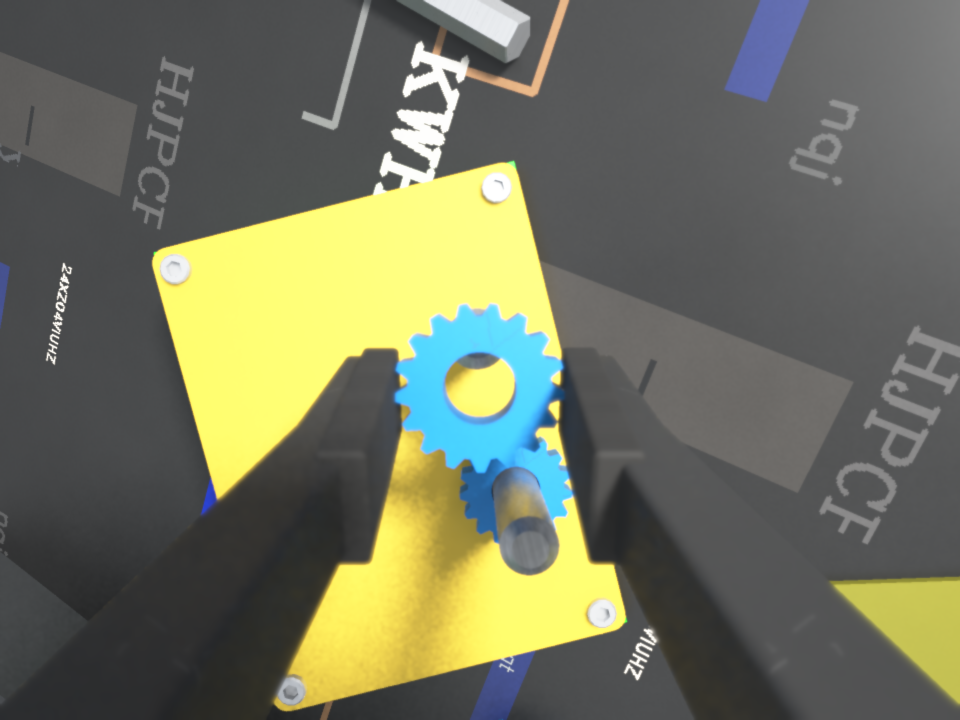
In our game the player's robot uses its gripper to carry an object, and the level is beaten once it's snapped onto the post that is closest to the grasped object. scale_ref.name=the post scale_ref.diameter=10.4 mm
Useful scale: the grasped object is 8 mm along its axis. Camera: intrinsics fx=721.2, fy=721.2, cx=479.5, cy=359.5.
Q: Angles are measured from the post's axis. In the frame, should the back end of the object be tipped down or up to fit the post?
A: up

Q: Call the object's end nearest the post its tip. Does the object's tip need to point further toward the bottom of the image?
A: Yes

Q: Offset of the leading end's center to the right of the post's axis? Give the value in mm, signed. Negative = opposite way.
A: 0.3

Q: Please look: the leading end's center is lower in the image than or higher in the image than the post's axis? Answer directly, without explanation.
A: lower

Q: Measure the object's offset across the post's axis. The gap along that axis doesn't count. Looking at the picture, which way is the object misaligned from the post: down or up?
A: Down

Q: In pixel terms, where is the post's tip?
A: [477, 339]

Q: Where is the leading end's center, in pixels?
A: [479, 382]

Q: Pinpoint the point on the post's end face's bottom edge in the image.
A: [477, 358]

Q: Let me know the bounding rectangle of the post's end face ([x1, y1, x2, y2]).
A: [458, 320, 496, 358]

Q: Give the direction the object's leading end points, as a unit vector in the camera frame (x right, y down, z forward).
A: [0.00, -0.09, 1.00]

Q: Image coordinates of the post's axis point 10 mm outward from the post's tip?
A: [477, 341]

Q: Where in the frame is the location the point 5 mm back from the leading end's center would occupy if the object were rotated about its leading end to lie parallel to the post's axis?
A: [479, 385]

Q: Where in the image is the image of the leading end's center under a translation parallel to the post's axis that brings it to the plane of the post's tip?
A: [479, 380]
